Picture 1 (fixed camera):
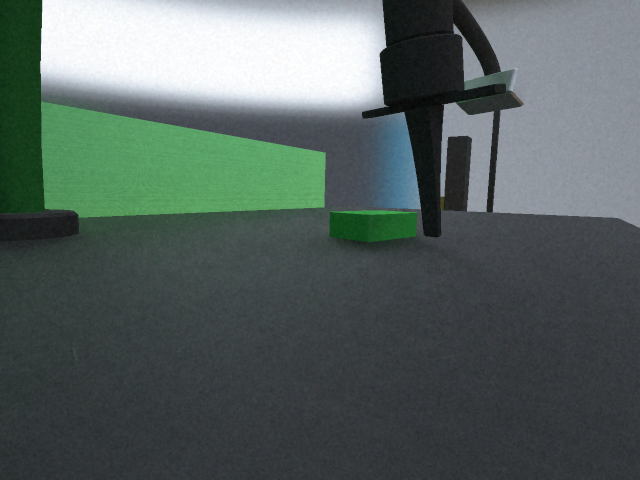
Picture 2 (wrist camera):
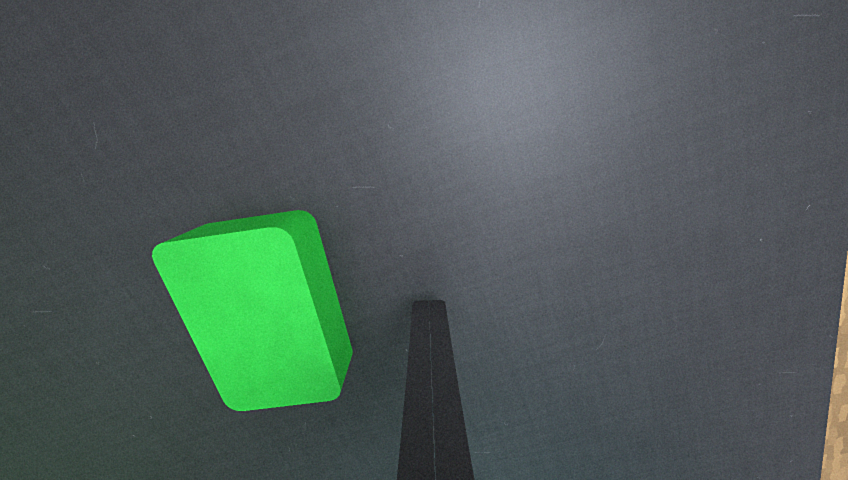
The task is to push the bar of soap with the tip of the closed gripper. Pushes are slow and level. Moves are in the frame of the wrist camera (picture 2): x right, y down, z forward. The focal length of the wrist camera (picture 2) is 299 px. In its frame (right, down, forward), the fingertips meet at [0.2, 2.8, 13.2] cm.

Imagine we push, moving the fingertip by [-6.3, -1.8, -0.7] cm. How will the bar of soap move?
It slides, and turns counterclockwise by about 30° (seen from above).
